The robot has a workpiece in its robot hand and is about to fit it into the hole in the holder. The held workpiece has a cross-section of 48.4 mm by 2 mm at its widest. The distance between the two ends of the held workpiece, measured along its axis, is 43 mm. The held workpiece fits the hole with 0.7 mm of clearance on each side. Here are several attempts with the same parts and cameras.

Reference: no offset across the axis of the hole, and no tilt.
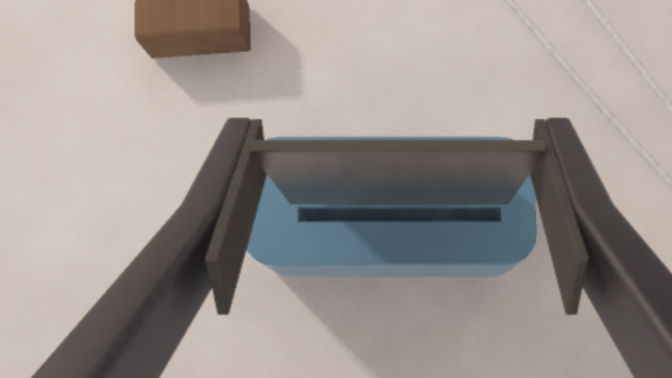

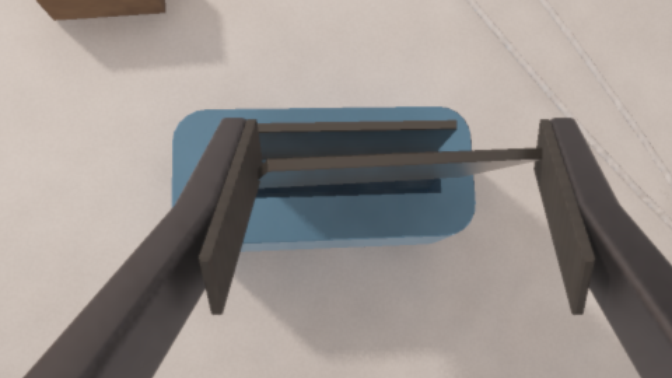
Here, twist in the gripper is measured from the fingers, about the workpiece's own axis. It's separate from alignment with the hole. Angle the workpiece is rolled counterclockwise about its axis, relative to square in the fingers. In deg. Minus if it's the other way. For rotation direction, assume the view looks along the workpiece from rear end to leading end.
4
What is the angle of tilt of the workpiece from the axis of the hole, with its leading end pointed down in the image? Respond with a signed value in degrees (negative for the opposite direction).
-5
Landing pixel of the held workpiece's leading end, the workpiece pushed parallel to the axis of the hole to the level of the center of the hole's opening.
[354, 186]
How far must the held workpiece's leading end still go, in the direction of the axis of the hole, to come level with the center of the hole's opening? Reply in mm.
Hard to tell from nearly end-on: about 5 to 23 mm. A look from the side would settle it.

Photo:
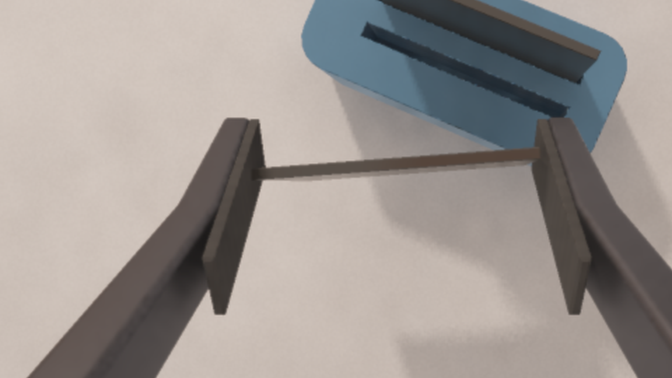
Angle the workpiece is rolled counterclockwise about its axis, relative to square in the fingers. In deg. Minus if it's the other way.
4
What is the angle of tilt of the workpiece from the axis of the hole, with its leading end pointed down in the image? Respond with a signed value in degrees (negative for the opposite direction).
0
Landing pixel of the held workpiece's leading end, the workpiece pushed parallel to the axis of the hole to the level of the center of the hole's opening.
[416, 169]
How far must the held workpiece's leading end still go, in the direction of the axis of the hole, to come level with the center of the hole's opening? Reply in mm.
Hard to tell from nearly end-on: about 0 to 12 mm. A look from the side would settle it.

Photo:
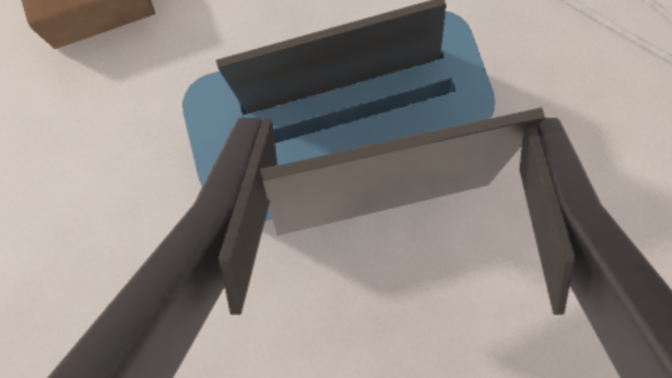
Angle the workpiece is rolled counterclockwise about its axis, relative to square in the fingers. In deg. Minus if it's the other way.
15
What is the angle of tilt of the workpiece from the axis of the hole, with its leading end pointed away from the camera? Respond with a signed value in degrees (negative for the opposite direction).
-1
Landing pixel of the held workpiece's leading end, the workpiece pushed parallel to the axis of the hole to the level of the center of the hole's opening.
[384, 209]
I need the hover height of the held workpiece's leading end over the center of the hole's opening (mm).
4.4

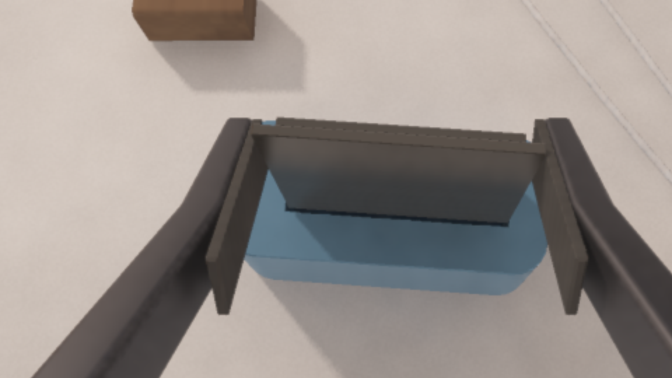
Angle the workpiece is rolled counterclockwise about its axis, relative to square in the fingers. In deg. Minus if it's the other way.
-4
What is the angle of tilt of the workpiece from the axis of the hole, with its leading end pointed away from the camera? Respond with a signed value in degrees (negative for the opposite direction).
0
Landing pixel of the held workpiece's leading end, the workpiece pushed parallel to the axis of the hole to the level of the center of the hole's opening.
[398, 212]
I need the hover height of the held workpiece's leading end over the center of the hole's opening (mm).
1.1

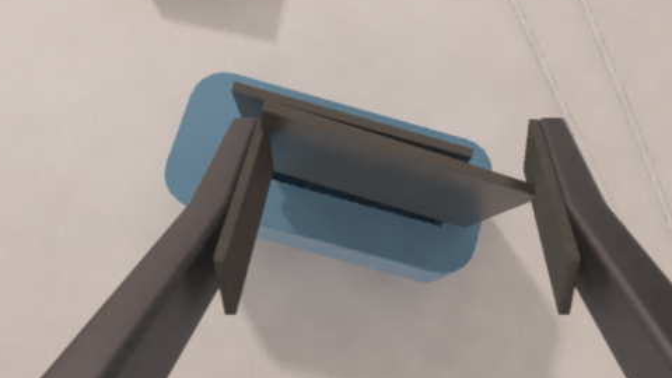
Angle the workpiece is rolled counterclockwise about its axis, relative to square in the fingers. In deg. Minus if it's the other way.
-15
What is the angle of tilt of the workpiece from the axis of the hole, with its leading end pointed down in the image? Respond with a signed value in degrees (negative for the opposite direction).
-1
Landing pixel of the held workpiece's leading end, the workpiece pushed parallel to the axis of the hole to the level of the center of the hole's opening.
[363, 196]
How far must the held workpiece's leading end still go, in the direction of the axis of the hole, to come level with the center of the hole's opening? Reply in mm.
Hard to tell from nearly end-on: about 0 to 13 mm. A look from the side would settle it.

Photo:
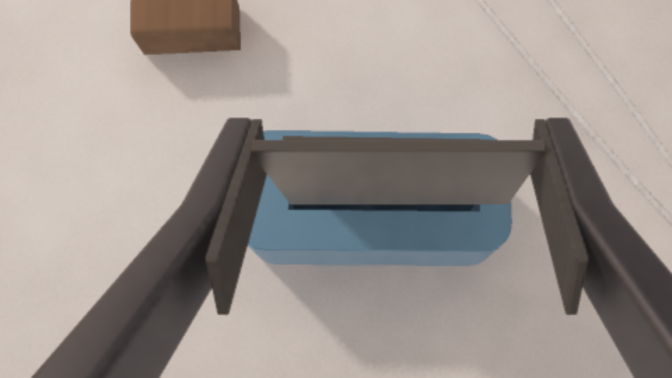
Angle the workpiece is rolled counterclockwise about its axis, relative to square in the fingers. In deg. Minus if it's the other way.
0
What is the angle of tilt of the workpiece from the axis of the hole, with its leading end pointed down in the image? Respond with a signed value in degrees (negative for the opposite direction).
-1
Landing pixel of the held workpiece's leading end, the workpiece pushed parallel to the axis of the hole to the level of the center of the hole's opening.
[394, 223]
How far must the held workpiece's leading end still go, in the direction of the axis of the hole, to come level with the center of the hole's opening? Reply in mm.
Hard to tell from nearly end-on: about 19 to 39 mm. A look from the side would settle it.

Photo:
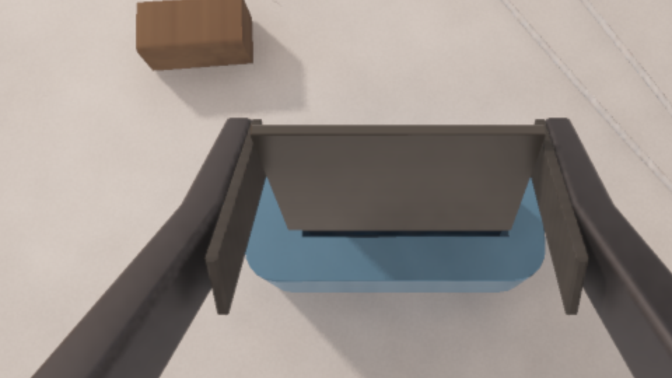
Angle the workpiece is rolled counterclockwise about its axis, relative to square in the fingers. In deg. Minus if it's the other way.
0
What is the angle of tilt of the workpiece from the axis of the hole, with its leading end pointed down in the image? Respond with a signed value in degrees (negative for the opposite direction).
11
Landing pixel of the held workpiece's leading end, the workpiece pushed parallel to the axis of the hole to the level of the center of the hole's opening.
[399, 238]
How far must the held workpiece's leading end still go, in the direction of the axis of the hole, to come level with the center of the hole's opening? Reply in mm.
Hard to tell from nearly end-on: about 8 to 27 mm. A look from the side would settle it.
